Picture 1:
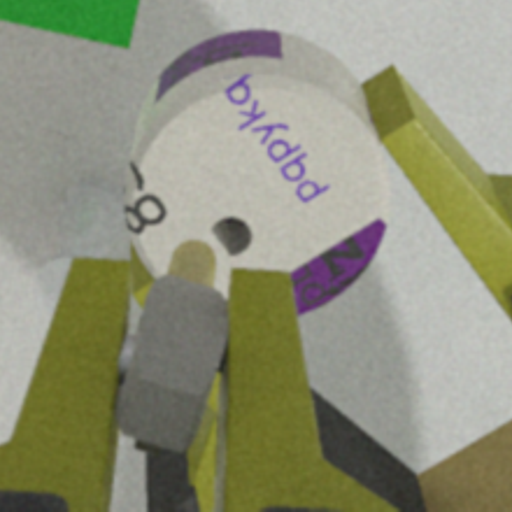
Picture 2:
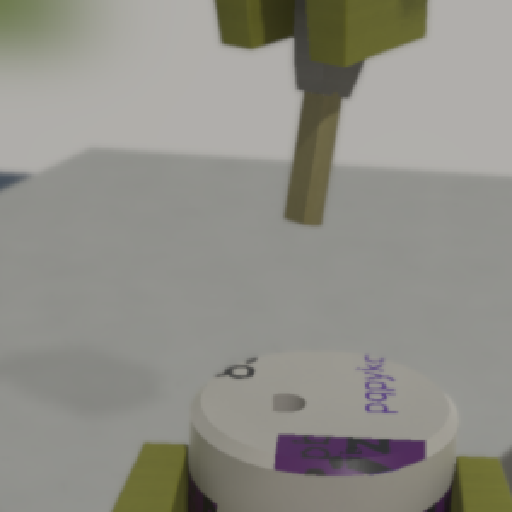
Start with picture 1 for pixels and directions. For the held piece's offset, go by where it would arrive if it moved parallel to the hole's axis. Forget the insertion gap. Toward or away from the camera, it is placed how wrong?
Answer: Too much toward the camera

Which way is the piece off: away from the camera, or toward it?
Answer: toward

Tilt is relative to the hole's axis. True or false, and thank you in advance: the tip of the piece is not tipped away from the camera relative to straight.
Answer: False

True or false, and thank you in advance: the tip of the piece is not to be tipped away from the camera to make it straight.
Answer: True

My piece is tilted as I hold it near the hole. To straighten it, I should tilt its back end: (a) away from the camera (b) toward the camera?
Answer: a

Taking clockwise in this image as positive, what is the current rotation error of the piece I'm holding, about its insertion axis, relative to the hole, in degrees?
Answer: -39°

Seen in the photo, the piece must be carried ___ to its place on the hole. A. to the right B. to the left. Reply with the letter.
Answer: A

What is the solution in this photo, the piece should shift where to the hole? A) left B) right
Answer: B
